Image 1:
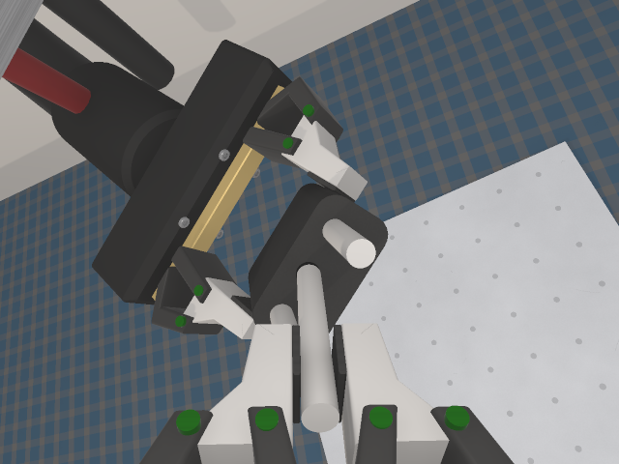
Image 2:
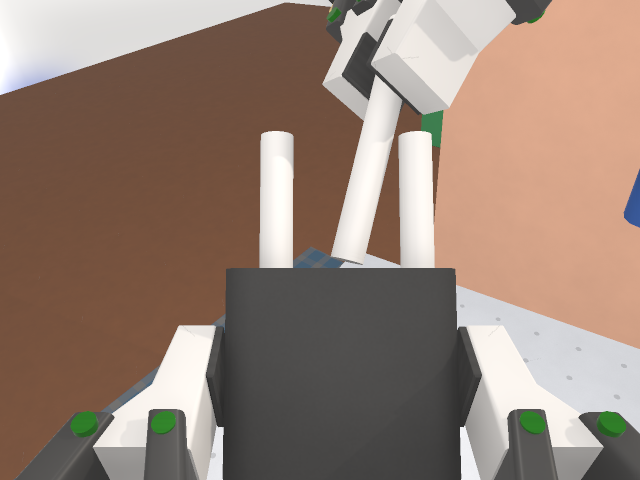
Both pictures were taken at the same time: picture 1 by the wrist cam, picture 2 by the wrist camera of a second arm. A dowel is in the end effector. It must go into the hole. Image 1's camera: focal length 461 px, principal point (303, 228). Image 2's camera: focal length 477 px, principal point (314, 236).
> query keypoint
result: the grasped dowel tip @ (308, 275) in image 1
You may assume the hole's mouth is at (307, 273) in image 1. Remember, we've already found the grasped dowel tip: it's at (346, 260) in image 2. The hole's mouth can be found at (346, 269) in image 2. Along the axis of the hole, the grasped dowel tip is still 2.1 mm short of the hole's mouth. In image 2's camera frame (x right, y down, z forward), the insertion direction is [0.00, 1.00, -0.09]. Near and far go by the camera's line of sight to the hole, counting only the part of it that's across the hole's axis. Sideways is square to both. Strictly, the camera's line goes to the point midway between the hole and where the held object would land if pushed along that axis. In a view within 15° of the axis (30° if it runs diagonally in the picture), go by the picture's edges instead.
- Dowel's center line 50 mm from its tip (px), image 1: (316, 372)
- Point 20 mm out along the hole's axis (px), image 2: (346, 189)
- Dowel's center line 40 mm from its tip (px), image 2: (383, 110)
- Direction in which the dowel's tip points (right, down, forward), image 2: [-0.24, 0.96, -0.10]
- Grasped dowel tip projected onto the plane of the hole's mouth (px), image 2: (346, 269)
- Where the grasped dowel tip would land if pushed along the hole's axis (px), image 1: (307, 273)
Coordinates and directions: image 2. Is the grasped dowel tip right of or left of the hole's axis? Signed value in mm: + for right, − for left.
0
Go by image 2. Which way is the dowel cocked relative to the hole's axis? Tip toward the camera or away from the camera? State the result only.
Toward
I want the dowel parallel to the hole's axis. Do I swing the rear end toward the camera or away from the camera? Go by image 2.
Toward
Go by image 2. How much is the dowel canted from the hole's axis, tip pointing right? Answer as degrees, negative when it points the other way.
-14
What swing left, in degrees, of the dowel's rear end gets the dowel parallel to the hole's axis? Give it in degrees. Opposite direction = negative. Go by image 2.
14
